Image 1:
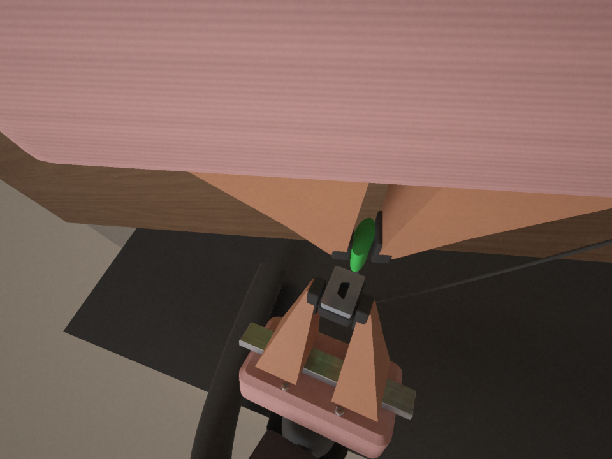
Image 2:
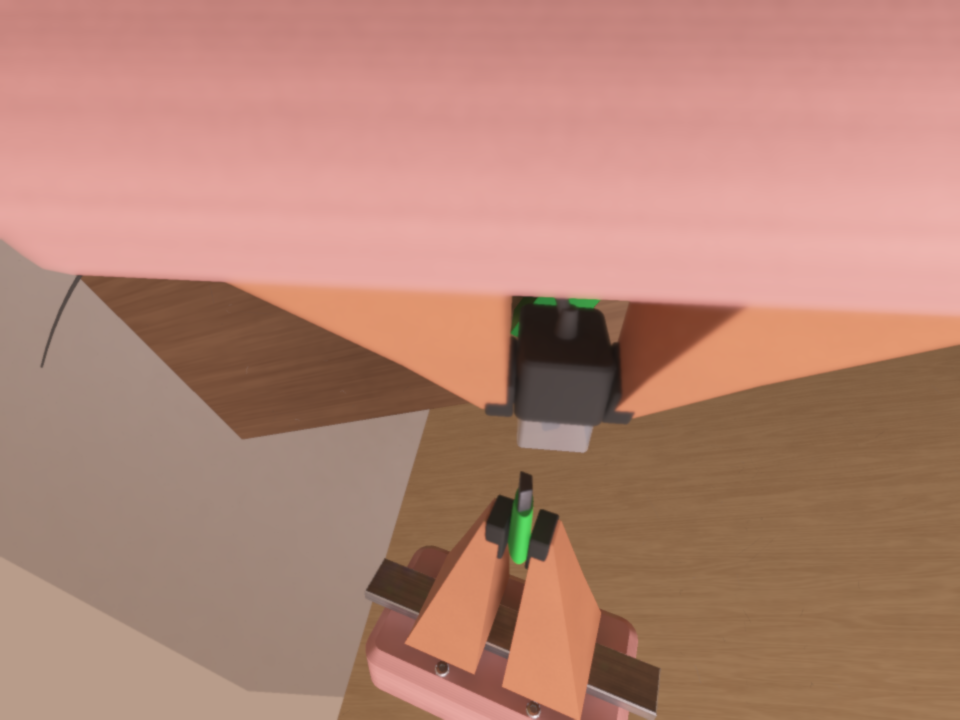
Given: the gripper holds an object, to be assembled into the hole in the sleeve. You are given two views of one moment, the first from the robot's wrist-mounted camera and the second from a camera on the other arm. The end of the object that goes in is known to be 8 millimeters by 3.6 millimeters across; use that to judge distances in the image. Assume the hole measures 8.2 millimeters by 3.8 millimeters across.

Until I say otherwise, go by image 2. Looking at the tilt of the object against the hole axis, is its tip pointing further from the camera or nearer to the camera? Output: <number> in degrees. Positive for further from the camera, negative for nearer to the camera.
+1
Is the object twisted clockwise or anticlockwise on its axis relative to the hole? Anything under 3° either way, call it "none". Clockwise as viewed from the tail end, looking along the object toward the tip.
none
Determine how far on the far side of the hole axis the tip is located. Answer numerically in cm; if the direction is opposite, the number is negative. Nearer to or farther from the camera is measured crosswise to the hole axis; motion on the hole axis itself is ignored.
+0.3
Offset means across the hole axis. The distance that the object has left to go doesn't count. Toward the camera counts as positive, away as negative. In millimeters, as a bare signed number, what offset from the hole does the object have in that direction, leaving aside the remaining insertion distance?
-3
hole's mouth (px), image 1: (343, 289)
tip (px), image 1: (357, 264)
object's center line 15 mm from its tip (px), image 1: (360, 250)
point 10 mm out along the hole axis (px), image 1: (344, 283)
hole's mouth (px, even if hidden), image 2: (550, 418)
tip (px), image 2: (526, 482)
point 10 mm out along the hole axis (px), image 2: (545, 447)
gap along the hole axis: 2.8 cm
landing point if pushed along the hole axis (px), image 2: (537, 406)
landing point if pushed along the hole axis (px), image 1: (351, 284)
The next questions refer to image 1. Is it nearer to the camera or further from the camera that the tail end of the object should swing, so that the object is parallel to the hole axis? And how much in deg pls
1° further
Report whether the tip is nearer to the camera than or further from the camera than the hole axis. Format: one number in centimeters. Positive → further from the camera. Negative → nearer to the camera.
+0.3
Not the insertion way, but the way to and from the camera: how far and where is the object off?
3 mm too far from the camera
